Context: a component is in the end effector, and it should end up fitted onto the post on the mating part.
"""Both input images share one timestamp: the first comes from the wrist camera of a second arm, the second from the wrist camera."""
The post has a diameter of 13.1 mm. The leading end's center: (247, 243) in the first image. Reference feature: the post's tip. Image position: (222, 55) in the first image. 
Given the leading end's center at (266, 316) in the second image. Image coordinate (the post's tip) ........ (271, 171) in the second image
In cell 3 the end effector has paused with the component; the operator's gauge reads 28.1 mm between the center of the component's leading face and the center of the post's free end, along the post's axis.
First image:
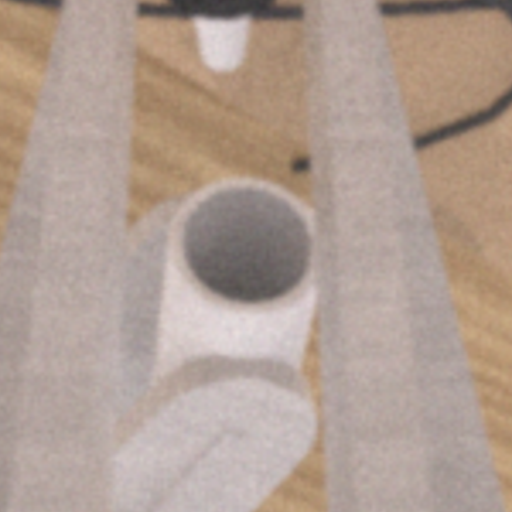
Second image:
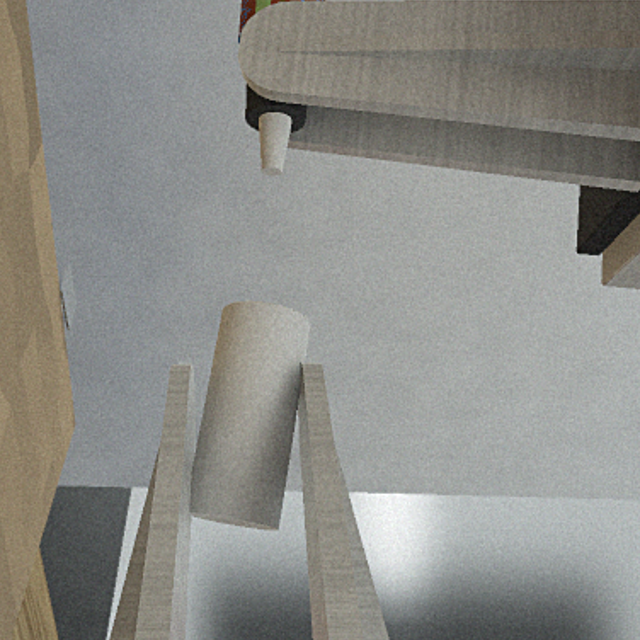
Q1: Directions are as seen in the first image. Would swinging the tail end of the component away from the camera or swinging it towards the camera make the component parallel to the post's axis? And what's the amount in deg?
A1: Towards, 5°

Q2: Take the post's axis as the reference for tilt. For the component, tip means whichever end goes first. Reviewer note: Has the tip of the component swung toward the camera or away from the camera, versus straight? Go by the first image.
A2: The tip has swung 5° toward the camera.

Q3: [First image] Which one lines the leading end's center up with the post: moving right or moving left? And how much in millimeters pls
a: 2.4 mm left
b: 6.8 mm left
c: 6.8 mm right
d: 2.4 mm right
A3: a

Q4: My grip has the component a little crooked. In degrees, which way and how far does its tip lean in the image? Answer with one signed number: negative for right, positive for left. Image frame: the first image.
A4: -5°

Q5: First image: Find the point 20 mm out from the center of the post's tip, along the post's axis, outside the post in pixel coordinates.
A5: (224, 189)

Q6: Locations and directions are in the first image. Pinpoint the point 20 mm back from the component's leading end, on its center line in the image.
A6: (230, 339)

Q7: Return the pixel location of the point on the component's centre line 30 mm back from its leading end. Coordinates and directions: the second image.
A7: (239, 475)

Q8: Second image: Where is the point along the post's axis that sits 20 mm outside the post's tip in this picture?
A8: (264, 271)

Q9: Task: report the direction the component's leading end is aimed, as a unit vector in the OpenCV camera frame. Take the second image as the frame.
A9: [0.17, -0.94, 0.29]

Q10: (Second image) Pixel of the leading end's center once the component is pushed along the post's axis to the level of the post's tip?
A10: (276, 176)

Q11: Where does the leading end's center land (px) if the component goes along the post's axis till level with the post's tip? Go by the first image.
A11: (247, 60)

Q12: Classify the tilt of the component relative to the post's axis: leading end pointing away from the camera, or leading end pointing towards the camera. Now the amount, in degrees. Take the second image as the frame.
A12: Away, 5°

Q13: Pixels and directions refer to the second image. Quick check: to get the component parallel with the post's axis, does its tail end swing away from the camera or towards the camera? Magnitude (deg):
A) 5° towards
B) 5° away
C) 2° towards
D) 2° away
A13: B
